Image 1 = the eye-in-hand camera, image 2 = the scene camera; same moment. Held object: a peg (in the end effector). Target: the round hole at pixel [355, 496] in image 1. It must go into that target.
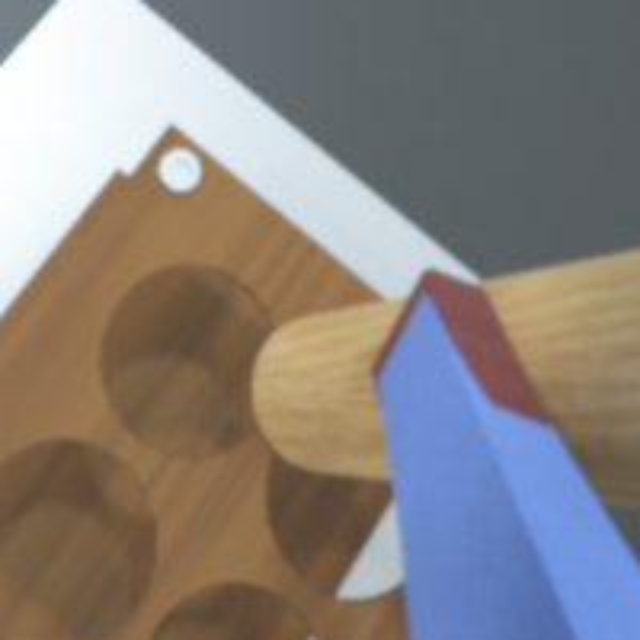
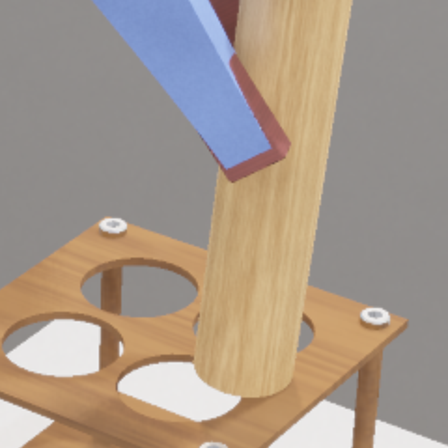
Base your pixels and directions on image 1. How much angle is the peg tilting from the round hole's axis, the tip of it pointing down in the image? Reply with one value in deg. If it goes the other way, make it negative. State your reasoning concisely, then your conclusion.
Tip at [321, 392]
50 mm back along its center line: [506, 383]
If it were straight, that would be at [480, 411]
The difference has a component of 32.9 px up in the image
At about 9.82 px/mm, that's 32.9 / 9.82 = 3.4 mm
Its tail end leans asin(3.4 / 50) = 4° that way, so its tip points down in the image
Final answer: 4
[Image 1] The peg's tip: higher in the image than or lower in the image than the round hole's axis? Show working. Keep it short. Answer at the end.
Tip at [321, 392], round hole at [355, 496]
Gap along the axis ≈ 1.6 mm
Pushed straight in, it lands at [317, 392]
Its miss has a component of 93.8 px up in the image
Scale that way ≈ 7.3 px/mm
Offset = 93.8 / 7.3 = 12.8 mm
Final answer: Higher
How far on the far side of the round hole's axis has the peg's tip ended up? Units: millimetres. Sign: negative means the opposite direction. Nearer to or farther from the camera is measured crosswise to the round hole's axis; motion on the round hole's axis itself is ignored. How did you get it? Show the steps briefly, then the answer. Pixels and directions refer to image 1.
Image 1: tip at [321, 392], round hole at [355, 496]
Image 2: tip at [243, 367], round hole at [179, 387]
Let g be the gap along the axis, d the offset away from image 1's camera, and s the offset downward in image 1
s ≈ -12.9 mm
In image 1 it looks -7.9 mm out along the axis: 0.37 g + 0.93 d + 0.09 s = -7.9
In image 2 it looks 4.9 mm out along the axis: 0.84 g - 0.53 d + 0.05 s = 4.9
Solving: g = 1.6 mm, d = -7.9 mm
Final answer: -7.9
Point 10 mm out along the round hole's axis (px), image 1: [382, 505]
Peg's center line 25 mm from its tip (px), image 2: [256, 271]
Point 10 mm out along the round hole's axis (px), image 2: [180, 347]
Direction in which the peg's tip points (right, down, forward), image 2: [-0.04, 0.80, 0.60]
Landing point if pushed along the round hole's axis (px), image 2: [242, 374]
